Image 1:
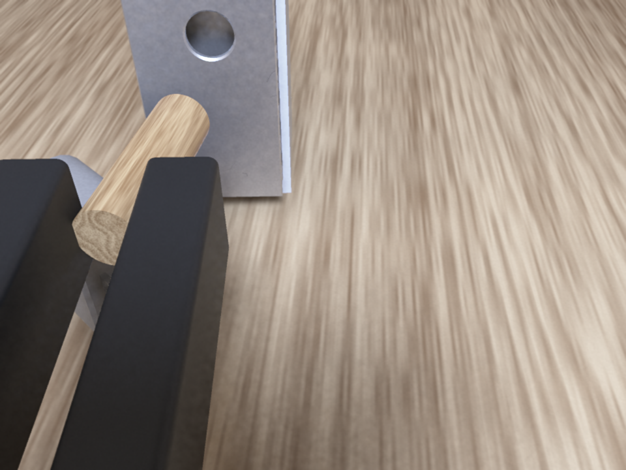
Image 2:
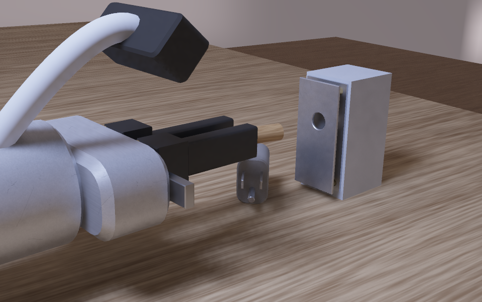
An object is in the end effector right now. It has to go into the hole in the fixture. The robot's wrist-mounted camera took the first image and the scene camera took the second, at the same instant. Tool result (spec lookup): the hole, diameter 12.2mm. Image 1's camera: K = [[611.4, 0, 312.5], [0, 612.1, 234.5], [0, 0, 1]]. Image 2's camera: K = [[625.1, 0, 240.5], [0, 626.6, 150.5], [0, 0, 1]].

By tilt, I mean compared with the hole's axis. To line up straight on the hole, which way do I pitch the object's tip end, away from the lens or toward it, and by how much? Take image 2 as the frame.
Away from the lens, 9°
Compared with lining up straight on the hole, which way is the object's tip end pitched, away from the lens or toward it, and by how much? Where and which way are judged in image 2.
Toward the lens, 9°
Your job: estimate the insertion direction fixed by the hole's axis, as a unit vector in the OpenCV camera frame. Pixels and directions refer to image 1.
[-0.02, -0.67, 0.75]
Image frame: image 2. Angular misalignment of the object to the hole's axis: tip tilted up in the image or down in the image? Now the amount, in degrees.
5° down
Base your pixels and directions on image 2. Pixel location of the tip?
(278, 131)
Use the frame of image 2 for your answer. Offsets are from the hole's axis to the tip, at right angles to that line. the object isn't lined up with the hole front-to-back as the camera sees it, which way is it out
back, away from the camera
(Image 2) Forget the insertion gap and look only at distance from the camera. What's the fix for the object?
Move it toward the camera.
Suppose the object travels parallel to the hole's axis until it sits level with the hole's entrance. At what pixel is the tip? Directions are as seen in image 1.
(203, 40)
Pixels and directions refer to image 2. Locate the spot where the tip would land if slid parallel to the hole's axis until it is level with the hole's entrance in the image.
(316, 122)
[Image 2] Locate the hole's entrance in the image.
(318, 121)
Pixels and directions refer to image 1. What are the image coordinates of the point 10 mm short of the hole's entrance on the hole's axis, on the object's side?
(205, 54)
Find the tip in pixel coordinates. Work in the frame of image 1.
(182, 119)
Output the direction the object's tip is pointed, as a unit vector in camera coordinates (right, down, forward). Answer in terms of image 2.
[0.85, -0.13, 0.51]
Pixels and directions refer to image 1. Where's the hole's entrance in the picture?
(209, 36)
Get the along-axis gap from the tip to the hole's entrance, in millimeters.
37.7
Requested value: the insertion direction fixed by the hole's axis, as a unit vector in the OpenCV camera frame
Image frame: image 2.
[0.75, -0.20, 0.63]
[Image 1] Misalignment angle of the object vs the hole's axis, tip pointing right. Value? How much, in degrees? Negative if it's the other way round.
10
